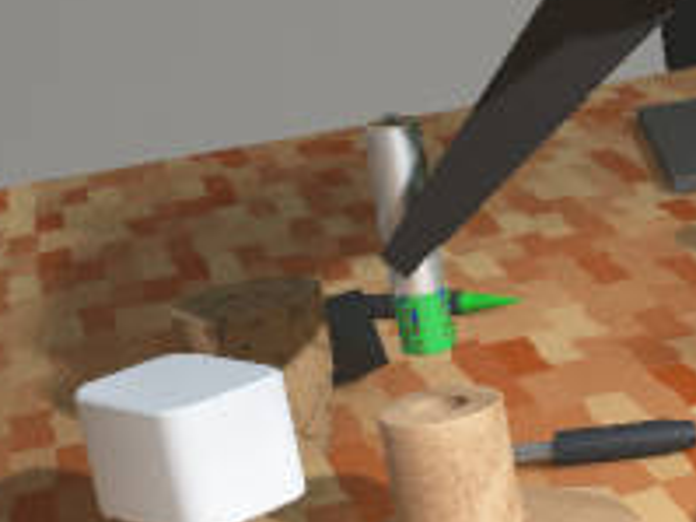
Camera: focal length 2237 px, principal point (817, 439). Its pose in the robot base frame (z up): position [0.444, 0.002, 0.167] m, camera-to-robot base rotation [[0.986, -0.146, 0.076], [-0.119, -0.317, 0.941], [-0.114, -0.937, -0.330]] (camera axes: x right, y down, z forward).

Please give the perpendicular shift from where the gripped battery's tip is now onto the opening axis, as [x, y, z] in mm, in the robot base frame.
[-0.1, 0.0, 0.0]
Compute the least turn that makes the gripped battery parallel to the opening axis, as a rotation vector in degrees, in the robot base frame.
[0, 0, 0]
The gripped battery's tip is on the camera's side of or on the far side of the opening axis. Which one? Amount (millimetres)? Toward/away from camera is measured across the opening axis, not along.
Hard to tell from this view: somewhere between 6 mm to the camera's side and 4 mm to the far side. A closer look or another angle would help.
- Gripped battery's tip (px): (429, 348)
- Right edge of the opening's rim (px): (467, 399)
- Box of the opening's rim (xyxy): [411, 395, 467, 414]
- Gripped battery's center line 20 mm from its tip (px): (412, 247)
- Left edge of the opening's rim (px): (411, 409)
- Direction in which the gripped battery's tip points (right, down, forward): [0.11, 0.94, 0.33]
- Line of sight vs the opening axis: 73 degrees
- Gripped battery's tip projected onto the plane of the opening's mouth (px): (439, 404)
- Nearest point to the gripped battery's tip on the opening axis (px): (429, 348)
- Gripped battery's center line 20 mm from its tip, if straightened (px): (411, 247)
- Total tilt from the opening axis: 0 degrees
